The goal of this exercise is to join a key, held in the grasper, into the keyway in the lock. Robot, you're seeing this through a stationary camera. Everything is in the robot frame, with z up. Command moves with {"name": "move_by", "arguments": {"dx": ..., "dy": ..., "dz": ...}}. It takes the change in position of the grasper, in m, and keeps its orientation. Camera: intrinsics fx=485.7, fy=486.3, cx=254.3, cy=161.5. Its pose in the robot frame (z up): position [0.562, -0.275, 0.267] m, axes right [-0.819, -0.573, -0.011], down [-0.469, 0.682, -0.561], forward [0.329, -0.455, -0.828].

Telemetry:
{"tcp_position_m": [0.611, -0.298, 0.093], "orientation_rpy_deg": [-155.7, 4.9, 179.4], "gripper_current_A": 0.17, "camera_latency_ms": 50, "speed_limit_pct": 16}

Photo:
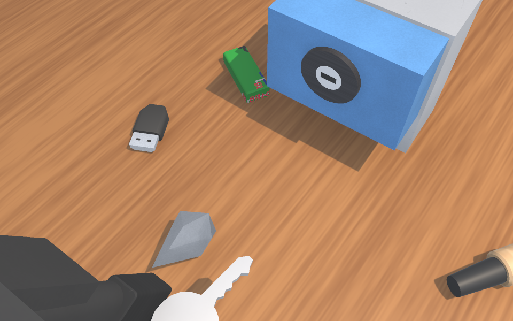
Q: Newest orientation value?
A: [-155.7, 4.9, 179.4]
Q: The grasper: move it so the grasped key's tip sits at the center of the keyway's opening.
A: {"name": "move_by", "arguments": {"dx": 0.017, "dy": -0.085, "dz": 0.015}}
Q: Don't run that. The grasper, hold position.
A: {"name": "move_by", "arguments": {"dx": 0.000, "dy": 0.000, "dz": 0.000}}
